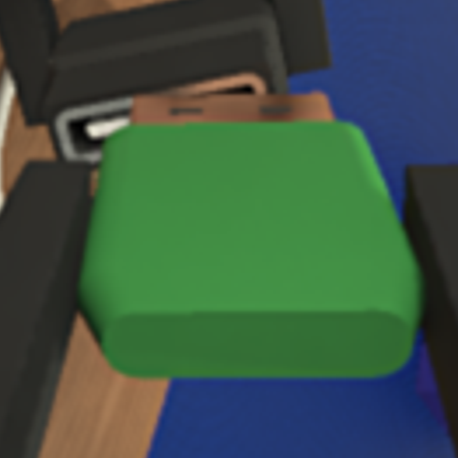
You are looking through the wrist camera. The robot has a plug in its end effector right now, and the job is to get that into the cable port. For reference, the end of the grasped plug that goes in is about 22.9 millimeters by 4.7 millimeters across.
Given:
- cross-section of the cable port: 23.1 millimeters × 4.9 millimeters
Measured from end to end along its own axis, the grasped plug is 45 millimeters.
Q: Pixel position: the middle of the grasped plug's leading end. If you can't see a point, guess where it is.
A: (229,112)
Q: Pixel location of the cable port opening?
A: (162,120)
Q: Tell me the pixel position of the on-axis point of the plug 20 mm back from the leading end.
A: (238,191)
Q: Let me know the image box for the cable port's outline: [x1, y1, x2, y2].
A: [64, 82, 262, 156]
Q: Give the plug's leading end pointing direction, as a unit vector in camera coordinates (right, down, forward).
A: [0.02, -0.31, 0.95]
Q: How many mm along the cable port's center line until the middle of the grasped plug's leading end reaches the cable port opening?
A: 1 mm
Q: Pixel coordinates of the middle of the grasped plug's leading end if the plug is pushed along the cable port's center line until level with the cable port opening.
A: (228,110)
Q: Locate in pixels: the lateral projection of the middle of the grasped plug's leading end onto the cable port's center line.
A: (162,121)
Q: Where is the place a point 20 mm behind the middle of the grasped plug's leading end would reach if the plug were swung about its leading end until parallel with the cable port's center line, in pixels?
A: (231,192)
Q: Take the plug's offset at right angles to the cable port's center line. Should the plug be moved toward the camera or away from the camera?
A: away from the camera
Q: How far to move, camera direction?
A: 2 mm away from the camera.
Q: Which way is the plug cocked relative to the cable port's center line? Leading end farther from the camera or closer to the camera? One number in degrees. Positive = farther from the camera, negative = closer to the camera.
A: 0
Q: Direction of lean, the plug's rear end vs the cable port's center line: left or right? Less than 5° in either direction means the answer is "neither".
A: neither
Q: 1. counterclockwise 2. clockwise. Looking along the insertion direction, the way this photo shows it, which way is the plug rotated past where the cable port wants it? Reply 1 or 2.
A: 2
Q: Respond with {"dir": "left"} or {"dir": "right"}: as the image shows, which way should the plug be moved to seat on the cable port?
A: {"dir": "left"}
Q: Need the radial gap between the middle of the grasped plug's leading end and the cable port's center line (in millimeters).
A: 8
